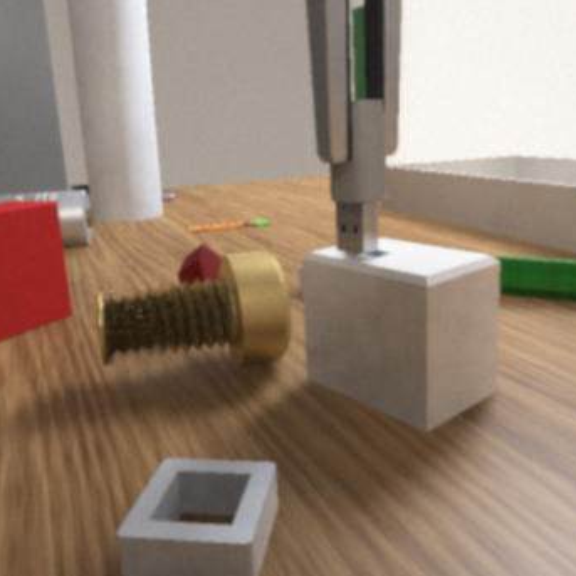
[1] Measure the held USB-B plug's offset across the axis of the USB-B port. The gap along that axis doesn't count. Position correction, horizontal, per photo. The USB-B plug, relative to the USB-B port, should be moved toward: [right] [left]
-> Right

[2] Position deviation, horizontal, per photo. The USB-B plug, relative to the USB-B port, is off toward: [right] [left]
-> Left

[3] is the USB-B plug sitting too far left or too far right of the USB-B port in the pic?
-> too far left
